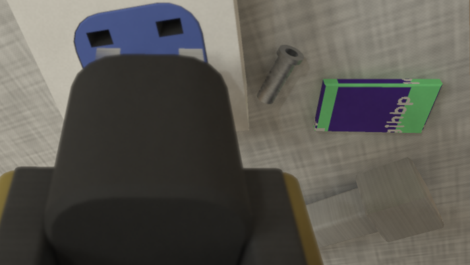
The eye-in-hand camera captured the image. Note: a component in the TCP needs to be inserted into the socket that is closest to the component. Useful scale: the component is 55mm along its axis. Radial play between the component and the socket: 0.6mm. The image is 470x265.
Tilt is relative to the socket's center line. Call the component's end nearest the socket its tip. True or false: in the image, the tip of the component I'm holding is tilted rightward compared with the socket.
False

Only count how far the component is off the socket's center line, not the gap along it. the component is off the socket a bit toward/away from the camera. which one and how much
toward, 2 mm

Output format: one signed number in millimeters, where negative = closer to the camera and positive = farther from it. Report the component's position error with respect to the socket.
-2

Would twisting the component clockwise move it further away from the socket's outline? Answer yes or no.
Yes

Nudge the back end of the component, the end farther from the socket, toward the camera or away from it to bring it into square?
Toward the camera

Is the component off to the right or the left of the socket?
It's off to the right.

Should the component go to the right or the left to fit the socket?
It should go to the left.

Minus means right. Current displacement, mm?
-4 mm
